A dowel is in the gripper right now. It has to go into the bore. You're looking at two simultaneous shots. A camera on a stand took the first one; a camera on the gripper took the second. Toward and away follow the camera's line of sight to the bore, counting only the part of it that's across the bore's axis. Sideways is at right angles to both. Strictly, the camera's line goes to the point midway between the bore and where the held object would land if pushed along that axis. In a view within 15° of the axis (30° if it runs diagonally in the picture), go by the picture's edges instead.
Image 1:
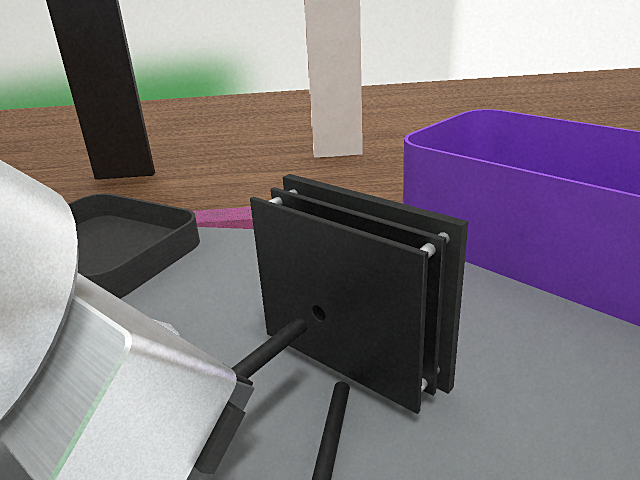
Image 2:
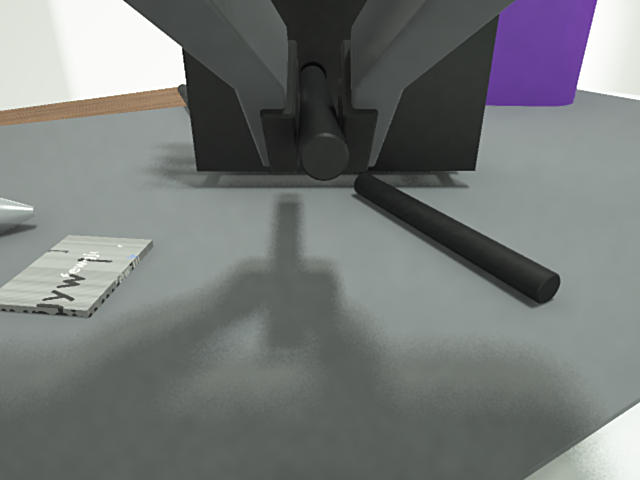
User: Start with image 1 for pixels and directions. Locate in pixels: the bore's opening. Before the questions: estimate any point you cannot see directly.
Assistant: (318, 313)
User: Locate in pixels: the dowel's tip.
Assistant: (301, 324)
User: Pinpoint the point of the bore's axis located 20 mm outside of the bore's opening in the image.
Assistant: (290, 334)
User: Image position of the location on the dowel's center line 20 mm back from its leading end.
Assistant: (272, 347)
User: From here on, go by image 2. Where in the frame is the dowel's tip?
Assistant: (312, 79)
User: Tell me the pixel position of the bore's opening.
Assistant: (312, 76)
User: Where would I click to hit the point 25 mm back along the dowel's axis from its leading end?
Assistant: (314, 96)
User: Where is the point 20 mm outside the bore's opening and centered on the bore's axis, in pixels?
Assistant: (311, 88)
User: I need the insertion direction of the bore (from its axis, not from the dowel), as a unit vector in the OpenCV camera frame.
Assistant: [0.00, -0.45, 0.89]
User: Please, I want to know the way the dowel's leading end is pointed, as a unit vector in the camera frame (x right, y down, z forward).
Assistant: [-0.04, -0.45, 0.89]
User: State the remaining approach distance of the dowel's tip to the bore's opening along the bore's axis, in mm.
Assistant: 12.1 mm
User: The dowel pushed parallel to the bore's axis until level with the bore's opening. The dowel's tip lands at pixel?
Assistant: (312, 73)
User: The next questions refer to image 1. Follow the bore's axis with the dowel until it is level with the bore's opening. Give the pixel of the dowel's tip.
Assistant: (318, 311)
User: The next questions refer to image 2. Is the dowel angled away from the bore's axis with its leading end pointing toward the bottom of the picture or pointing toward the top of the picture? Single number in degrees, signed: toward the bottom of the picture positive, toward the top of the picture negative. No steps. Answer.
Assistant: 0
